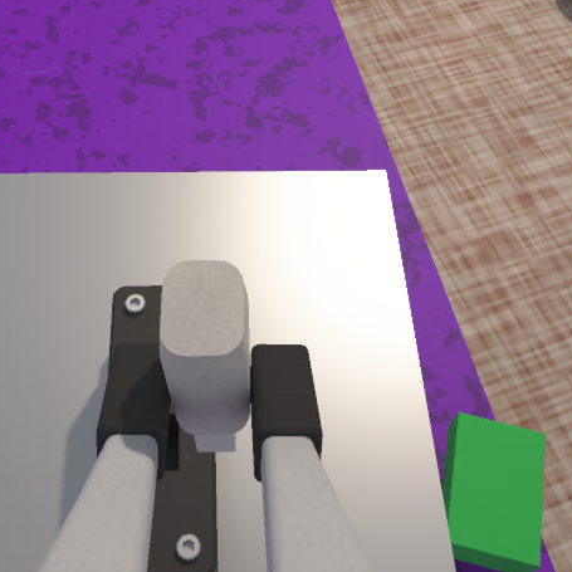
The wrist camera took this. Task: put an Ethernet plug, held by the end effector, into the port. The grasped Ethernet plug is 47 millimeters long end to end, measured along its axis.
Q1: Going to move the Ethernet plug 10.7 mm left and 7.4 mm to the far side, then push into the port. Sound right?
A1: No. Tilt the Ethernet plug's upper end 3 degrees right and 3 degrees to the far side, pivoting on its tip. Twist it 2 degrees counterclockwise, as seen from its upper end. Then make that move, and push it straight in.
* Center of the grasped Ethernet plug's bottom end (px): [217, 418]
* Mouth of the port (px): [162, 441]
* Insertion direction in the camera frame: [-0.04, 0.60, 0.80]
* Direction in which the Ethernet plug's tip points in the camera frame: [0.01, 0.56, 0.83]
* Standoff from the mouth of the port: 31.5 mm
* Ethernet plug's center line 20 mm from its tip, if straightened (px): [219, 372]
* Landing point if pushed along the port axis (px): [215, 474]
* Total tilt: 5 degrees
